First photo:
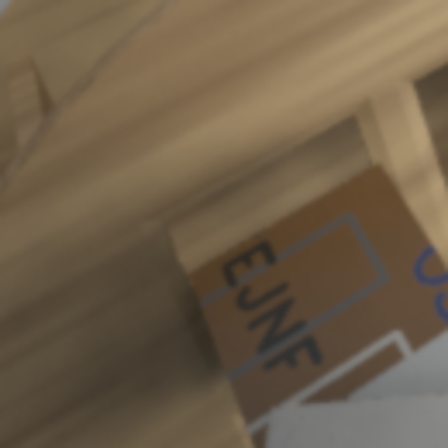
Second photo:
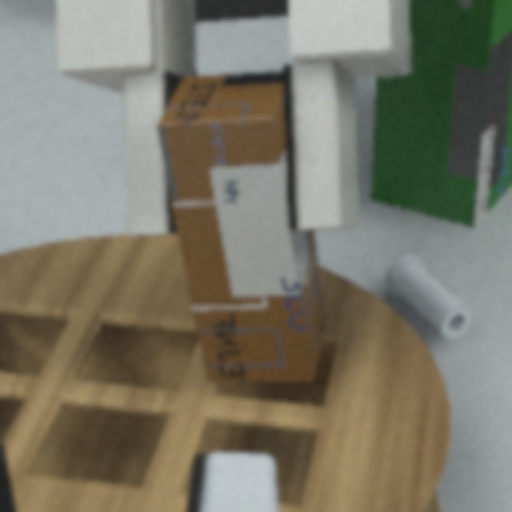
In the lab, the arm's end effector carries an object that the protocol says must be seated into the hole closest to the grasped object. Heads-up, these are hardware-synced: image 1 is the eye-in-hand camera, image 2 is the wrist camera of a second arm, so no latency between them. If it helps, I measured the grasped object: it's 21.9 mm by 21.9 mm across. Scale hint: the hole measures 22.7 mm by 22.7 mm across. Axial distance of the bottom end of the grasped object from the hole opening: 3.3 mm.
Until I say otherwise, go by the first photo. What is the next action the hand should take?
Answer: Swing the object's back end 8° toward the camera, pivoting on its tip. Shift the object 1.9 mm toward the camera. Then guide it straight in.
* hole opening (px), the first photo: [294, 246]
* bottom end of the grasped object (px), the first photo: [311, 276]
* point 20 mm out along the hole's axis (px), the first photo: [361, 381]
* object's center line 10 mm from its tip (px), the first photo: [348, 351]
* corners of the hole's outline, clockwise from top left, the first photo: [163, 225], [357, 117], [409, 264], [232, 373]
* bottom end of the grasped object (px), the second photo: [269, 352]
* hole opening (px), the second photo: [278, 365]
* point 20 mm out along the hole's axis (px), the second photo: [278, 284]
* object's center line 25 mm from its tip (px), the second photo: [251, 249]
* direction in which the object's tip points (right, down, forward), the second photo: [0.14, 0.87, 0.46]
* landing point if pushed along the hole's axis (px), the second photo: [269, 364]
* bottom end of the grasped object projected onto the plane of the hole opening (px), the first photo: [301, 257]

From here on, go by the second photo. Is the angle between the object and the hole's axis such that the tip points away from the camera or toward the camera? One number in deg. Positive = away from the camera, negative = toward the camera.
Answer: -1
